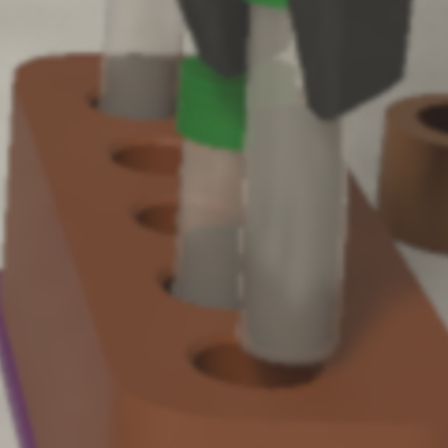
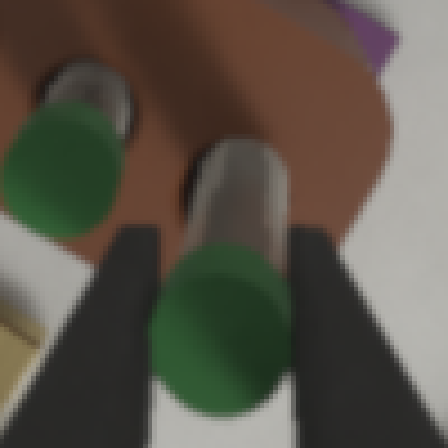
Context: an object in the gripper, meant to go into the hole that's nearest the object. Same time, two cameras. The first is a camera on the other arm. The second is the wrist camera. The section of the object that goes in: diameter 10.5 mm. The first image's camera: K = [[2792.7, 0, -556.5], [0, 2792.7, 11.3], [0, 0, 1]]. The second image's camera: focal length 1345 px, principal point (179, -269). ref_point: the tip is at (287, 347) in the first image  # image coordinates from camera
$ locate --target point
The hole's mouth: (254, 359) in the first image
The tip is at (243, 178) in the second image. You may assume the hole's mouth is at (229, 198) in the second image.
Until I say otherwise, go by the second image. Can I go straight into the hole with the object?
Not yet. Tilt the object's rear end 3° to the right, pivoting on its tip. Shift the object 1.8 mm to the left and 2.9 mm away from the viewer. Then push it straight in.
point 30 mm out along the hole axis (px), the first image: (277, 98)
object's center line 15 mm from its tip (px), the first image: (293, 215)
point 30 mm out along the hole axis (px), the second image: (231, 295)
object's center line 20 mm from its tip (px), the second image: (235, 237)
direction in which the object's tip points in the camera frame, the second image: [0.09, 0.02, 1.00]
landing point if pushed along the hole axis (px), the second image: (243, 174)
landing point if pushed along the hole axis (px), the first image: (286, 360)
